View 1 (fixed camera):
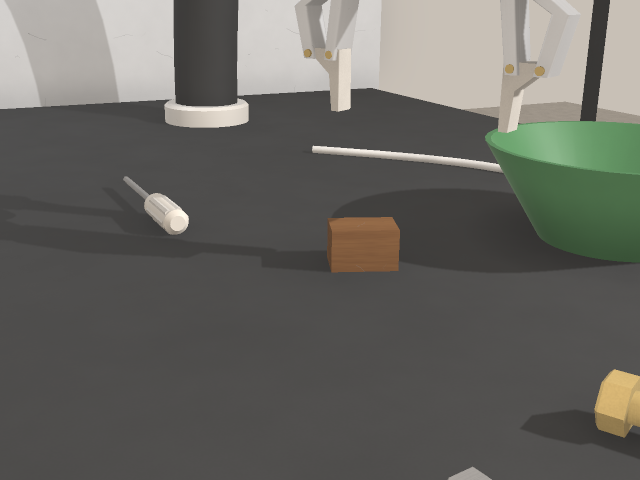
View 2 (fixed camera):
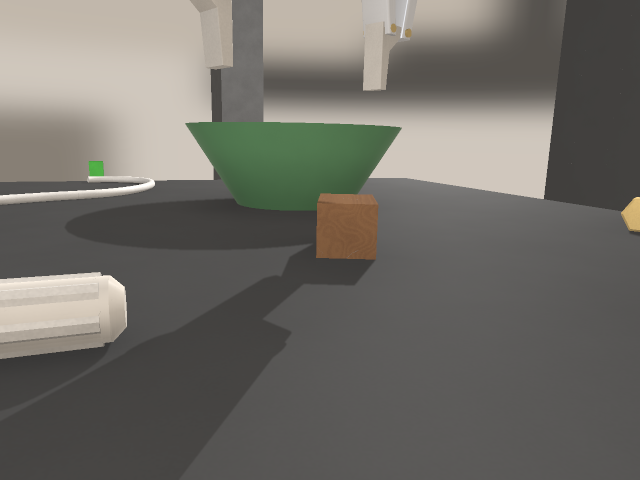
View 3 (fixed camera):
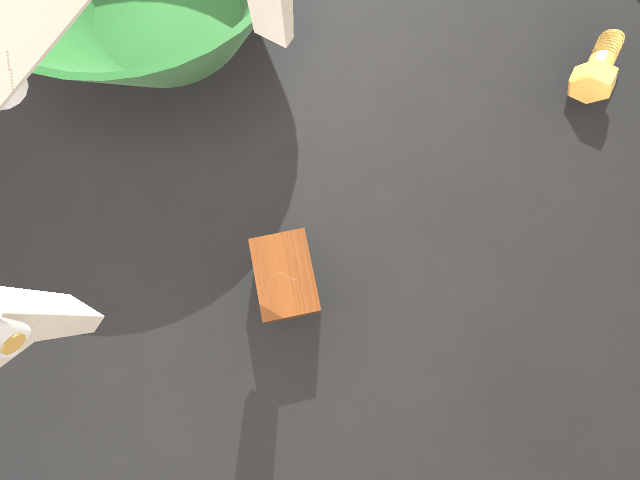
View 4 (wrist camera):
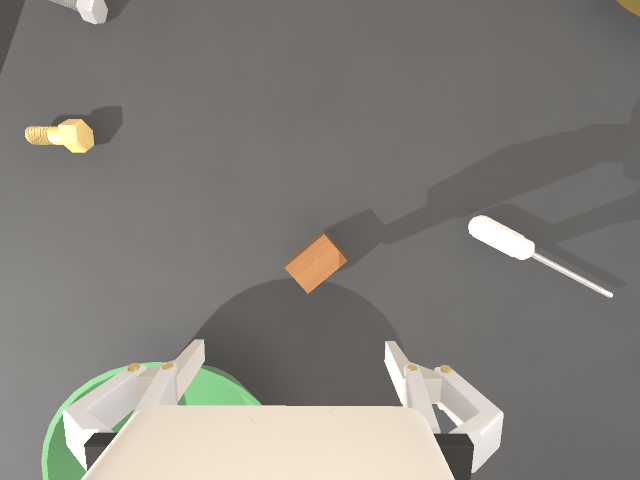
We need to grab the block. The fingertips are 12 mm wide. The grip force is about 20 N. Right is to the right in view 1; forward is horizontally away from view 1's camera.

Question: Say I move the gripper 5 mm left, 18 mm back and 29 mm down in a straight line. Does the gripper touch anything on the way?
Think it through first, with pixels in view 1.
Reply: Path of the gripper's tip: (418, 119) to (411, 179)
Height above the table: 76 mm to 47 mm
Nothing is in the way.
Answer: No
